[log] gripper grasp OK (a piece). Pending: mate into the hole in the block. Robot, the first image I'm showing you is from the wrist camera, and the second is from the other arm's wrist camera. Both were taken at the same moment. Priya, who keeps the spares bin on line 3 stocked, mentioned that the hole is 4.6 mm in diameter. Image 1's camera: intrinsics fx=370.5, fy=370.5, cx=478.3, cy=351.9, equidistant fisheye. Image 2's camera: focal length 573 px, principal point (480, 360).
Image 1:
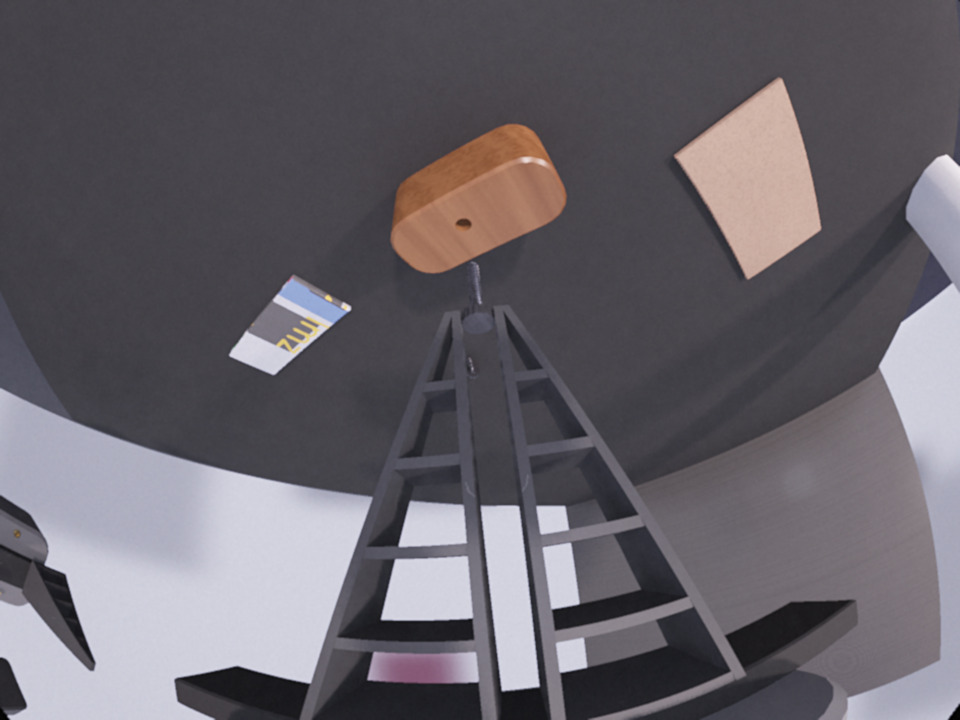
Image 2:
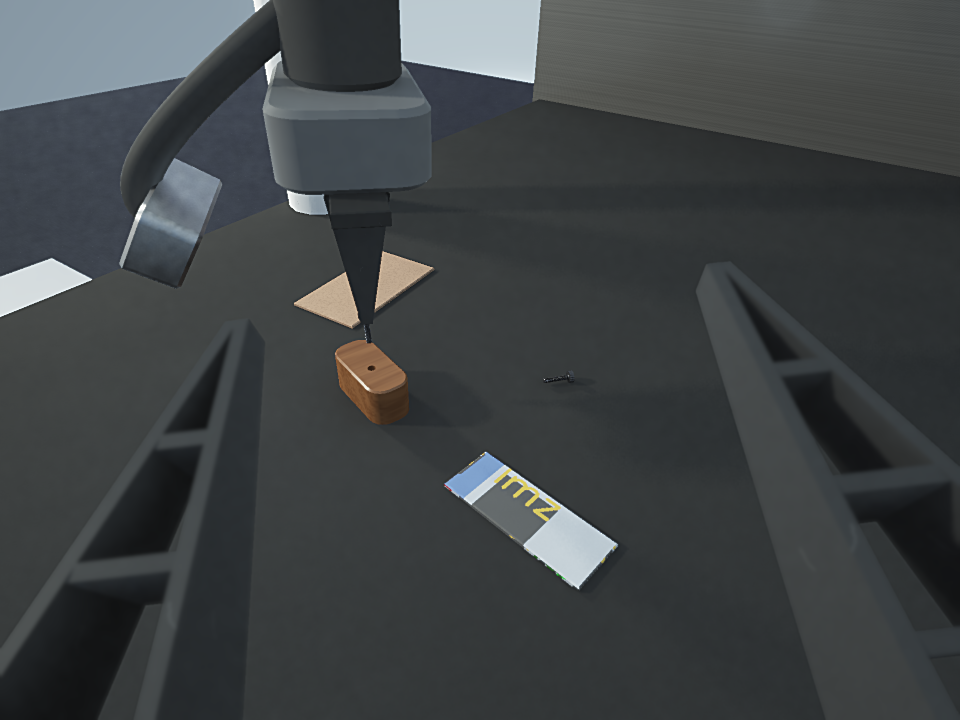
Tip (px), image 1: (472, 266)
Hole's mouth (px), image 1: (463, 224)
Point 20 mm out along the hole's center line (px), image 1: (469, 275)
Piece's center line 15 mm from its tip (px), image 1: (477, 312)
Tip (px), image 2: (369, 342)
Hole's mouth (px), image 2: (371, 368)
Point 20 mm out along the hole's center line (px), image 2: (368, 338)
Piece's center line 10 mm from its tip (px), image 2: (366, 326)
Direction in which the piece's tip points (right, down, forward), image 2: [0.01, 0.79, 0.62]
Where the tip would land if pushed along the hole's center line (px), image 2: (371, 367)
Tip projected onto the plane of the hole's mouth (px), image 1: (467, 225)

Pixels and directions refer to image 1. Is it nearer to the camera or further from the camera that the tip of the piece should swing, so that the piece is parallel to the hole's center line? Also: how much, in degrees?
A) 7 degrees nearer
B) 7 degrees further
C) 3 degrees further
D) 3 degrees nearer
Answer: D

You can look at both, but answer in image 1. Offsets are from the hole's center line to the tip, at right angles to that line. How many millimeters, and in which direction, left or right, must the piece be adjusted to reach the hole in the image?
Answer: 1.0 mm, left
